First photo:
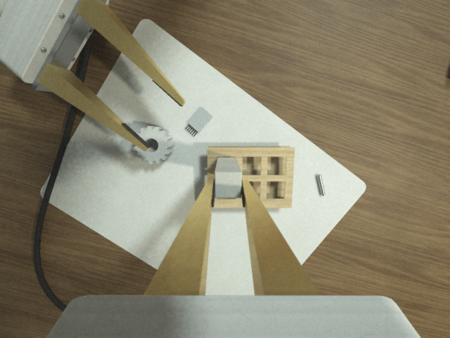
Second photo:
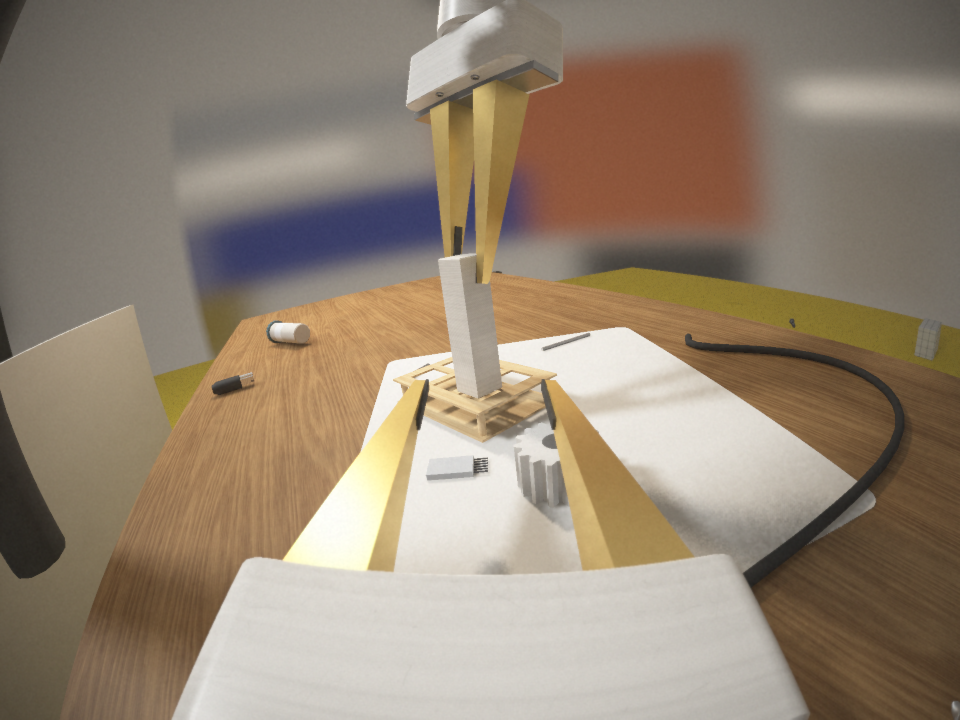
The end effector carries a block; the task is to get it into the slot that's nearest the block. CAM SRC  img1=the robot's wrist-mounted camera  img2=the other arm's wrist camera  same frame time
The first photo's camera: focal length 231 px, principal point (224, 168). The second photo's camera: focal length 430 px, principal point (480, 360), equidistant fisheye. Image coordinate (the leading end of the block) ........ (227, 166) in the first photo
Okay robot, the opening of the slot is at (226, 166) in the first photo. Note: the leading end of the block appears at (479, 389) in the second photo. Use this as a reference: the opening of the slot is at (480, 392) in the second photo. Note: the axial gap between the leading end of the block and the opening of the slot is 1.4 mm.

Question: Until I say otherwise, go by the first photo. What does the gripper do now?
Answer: It's lined up and straight, so guide it straight in.
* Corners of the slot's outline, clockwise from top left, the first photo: (217, 156), (236, 156), (236, 175), (217, 175)
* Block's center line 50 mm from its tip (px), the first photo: (227, 175)
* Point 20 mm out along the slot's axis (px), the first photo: (227, 169)
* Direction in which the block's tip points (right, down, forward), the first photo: [0.00, -0.19, 0.98]
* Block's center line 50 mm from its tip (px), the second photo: (469, 313)
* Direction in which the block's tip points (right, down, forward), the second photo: [0.12, 0.94, 0.32]
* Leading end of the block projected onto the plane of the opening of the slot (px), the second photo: (480, 392)
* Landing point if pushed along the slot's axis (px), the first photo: (227, 166)
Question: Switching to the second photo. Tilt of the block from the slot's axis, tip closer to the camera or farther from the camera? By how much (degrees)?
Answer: 0°
